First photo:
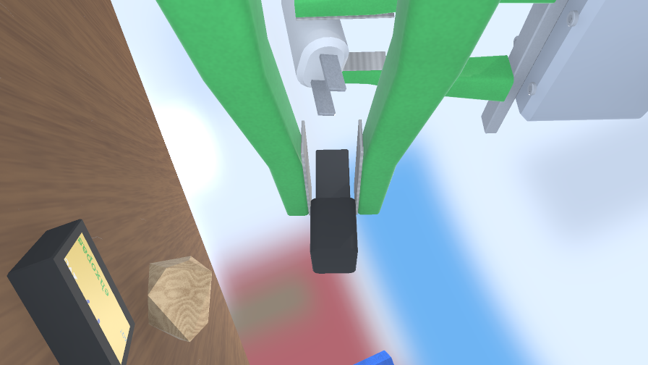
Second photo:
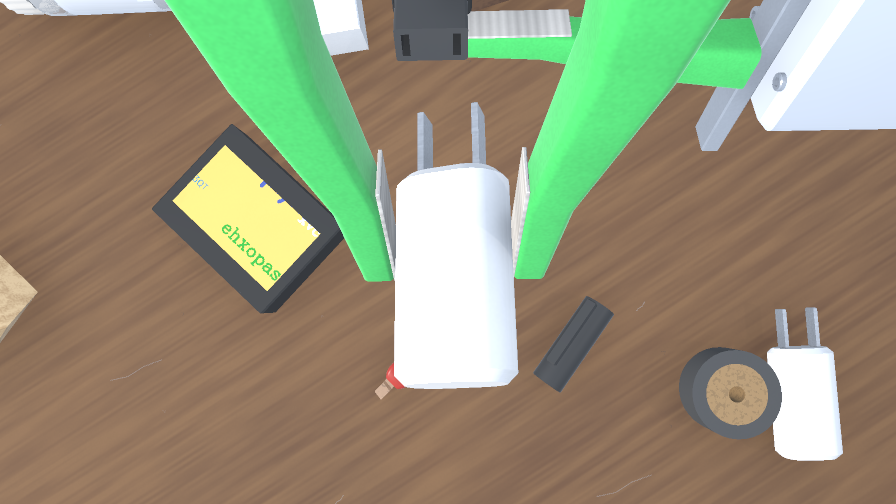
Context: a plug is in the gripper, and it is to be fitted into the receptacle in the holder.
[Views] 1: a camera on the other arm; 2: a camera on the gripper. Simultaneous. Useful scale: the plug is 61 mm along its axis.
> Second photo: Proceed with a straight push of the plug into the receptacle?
No. Tilt the plug's tail end 10.2 degrees nearer to the camera, pivoting on its tip. Roll it 17.0 degrees clockwise, as seen from its tail end. Shift the plug 0.0046 m to the left. Then slide it straight in.
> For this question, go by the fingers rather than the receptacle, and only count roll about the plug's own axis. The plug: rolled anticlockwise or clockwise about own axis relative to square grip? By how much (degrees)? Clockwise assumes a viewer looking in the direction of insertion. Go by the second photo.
Anticlockwise, 17.0 degrees
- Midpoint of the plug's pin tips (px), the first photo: (332, 103)
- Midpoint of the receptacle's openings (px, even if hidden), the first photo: (332, 164)
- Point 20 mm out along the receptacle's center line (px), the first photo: (331, 116)
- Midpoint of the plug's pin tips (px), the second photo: (451, 113)
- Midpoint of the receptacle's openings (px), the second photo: (431, 45)
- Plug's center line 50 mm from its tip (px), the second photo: (454, 328)
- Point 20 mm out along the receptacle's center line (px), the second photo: (431, 107)
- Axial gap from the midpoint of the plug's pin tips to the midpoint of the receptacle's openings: 0.0221 m
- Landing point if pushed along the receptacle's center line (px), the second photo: (450, 43)
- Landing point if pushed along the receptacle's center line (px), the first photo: (333, 157)
